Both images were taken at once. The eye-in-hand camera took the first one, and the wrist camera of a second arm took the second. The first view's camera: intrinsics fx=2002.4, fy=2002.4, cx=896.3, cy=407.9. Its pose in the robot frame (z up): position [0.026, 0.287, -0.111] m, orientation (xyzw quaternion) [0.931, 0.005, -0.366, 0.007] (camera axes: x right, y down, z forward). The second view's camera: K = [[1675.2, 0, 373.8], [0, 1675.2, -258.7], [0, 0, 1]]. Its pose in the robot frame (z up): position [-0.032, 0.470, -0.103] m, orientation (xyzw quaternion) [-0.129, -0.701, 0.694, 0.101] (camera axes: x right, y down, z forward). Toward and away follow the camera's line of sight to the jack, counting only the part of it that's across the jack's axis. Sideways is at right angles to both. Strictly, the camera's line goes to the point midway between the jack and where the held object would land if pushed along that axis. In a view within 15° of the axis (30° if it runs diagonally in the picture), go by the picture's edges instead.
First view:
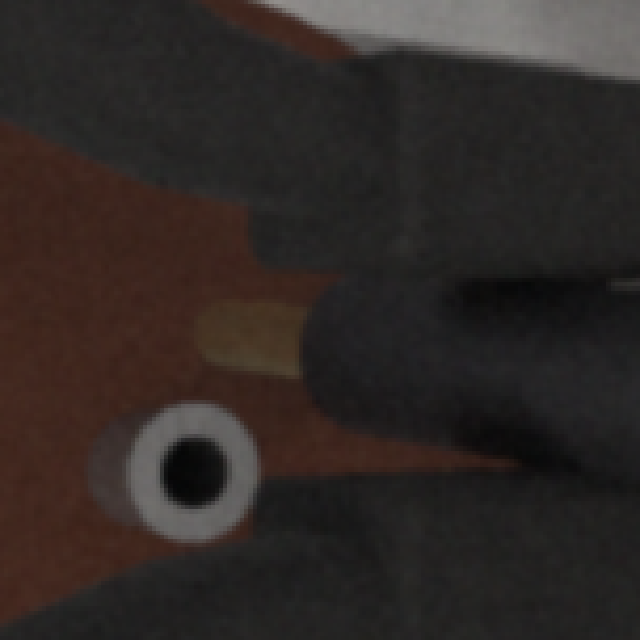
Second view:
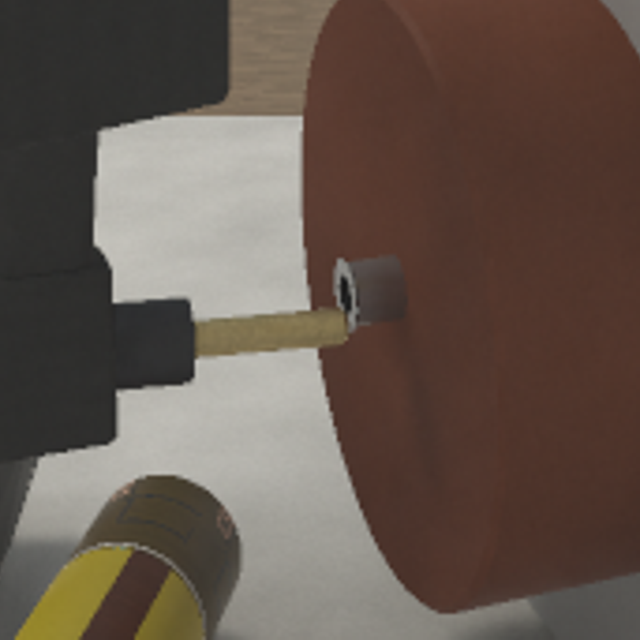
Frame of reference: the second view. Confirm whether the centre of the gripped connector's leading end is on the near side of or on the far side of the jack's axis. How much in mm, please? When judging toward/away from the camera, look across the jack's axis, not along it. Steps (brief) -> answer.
The second view: tip at (346, 325), jack at (345, 295)
The first view: tip at (221, 332), jack at (194, 472)
Let g be the gap along the axis, d the offset away from the second view's camera, and s the offset downward in the second view
s ≈ 3.4 mm
In the second view it looks 0.4 mm out along the axis: 0.96 g + 0.28 d = 0.4
In the first view it looks -8.5 mm across the axis (down is positive): 0.9 d - 0.44 s = -8.5
Solving: g = 2.7 mm, d = -7.8 mm
=> near side, 7.8 mm
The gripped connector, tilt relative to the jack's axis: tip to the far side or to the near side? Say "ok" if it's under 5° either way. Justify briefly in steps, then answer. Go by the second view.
If it were straight, the gripped connector would be seen about 74° from end-on
It's seen about 77° from end-on
Its rear end leans 77 - 74 = 3° to the far side, so its tip points to the near side
=> ok
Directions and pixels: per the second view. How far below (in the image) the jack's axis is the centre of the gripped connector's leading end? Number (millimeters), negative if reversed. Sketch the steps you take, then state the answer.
Tip at (346, 325), jack at (345, 295)
Gap along the axis ≈ 2.6 mm
Pushed straight in, it lands at (368, 322)
Its miss has a component of 30.4 px toward the bottom of the picture
Scale that way ≈ 9.05 px/mm
Offset = 30.4 / 9.05 = 3.4 mm
=> 3.4
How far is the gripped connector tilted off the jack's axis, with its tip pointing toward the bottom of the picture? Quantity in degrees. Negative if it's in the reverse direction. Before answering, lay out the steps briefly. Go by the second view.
Tip at (346, 325)
20 mm back along its center line: (170, 341)
If it were straight, that would be at (173, 353)
The difference has a component of 12.1 px toward the top of the picture
At about 9.6 px/mm, that's 12.1 / 9.6 = 1.3 mm
Its rear end leans asin(1.3 / 20) = 4° that way, so its tip points toward the bottom of the picture
=> 4
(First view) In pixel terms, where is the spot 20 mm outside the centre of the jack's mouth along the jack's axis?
(375, 485)
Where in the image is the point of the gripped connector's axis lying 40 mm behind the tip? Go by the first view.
(621, 382)
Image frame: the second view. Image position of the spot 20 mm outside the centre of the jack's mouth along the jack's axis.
(180, 320)
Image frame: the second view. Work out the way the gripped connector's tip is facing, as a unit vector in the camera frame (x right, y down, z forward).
[0.97, 0.00, 0.25]
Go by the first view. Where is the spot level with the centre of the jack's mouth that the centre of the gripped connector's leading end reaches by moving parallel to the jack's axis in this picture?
(200, 333)
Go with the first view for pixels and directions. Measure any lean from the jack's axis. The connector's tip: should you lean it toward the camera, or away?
toward
